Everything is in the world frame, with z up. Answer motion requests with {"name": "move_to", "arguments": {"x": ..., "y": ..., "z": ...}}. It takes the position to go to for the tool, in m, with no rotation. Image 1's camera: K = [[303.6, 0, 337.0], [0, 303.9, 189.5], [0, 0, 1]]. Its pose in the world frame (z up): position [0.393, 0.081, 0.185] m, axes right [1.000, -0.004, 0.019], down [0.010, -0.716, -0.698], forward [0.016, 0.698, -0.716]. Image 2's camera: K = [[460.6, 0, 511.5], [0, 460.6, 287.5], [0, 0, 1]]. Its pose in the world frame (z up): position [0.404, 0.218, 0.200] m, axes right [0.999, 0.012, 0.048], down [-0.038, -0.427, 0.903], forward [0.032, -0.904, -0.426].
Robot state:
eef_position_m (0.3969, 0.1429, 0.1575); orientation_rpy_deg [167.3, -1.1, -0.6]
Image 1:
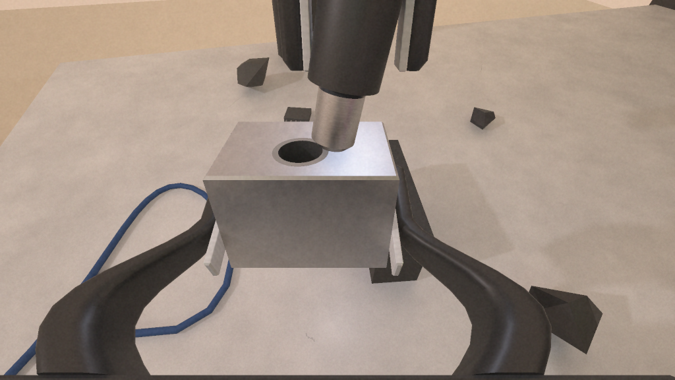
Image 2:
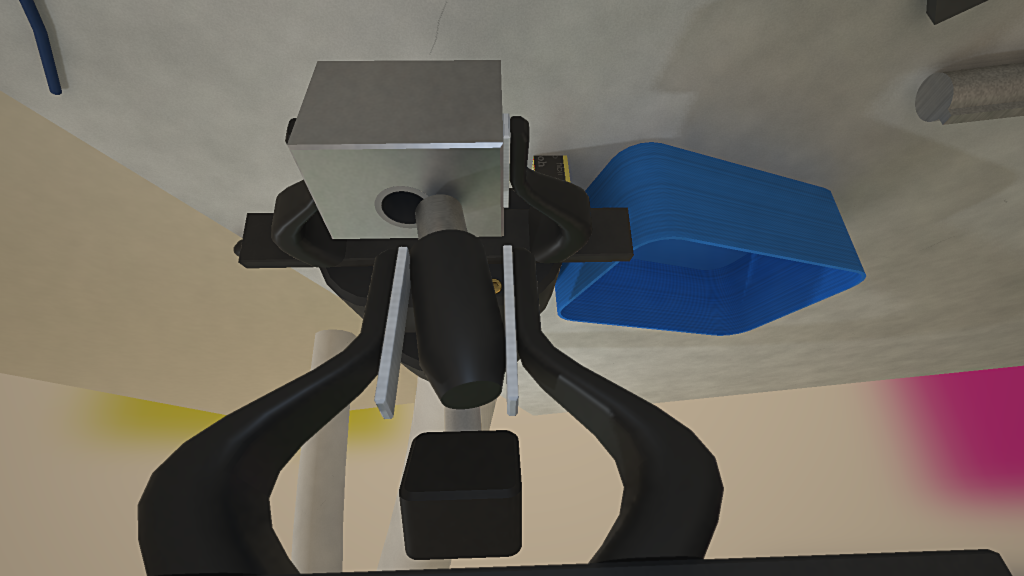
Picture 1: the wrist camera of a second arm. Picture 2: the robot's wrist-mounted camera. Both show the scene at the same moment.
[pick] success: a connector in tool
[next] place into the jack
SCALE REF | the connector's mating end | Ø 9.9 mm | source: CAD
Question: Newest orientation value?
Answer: [167.3, -1.1, -0.6]
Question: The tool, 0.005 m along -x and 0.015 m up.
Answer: {"name": "move_to", "arguments": {"x": 0.3919, "y": 0.1429, "z": 0.1725}}
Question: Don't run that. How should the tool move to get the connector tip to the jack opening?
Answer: {"name": "move_to", "arguments": {"x": 0.3898, "y": 0.1417, "z": 0.1565}}
